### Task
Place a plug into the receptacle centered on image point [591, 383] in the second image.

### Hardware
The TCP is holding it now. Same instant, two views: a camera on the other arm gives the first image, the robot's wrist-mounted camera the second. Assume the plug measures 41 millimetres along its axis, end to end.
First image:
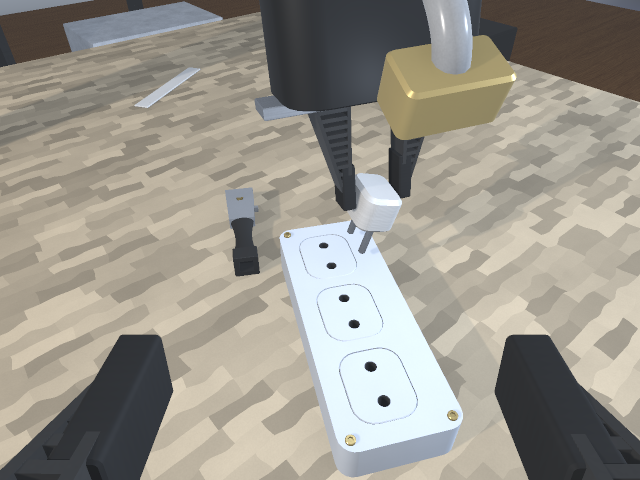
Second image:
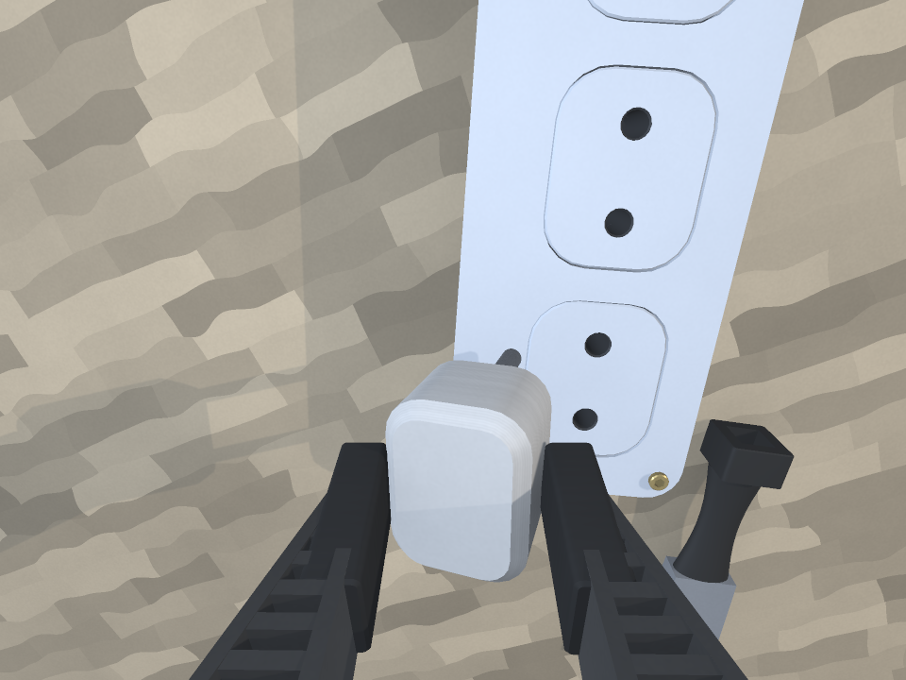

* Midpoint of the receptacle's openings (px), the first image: x=327, y=255
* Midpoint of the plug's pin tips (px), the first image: x=355, y=242
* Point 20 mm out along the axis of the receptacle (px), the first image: x=327, y=229
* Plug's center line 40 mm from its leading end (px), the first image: x=377, y=187
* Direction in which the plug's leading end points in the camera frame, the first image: [-0.27, 0.78, 0.57]
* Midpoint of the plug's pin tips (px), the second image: x=511, y=396
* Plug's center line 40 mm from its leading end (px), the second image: x=452, y=499
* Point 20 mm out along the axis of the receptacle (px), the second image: x=611, y=426
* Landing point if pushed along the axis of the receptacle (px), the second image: x=510, y=387
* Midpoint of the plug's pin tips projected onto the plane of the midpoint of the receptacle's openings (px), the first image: x=355, y=247
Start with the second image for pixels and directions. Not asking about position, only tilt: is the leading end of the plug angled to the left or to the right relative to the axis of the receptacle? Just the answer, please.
Right
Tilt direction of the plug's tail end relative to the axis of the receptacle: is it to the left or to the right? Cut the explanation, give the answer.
Left
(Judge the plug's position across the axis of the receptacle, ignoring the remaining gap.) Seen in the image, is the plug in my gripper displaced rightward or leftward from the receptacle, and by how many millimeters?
Leftward, 18.3 mm
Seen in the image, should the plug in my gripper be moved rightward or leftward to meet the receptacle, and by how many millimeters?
Rightward, 18.3 mm
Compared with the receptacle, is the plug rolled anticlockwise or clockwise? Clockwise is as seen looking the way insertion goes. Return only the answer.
Anticlockwise
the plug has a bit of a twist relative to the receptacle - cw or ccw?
ccw
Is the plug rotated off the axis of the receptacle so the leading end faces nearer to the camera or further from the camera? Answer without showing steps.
Further
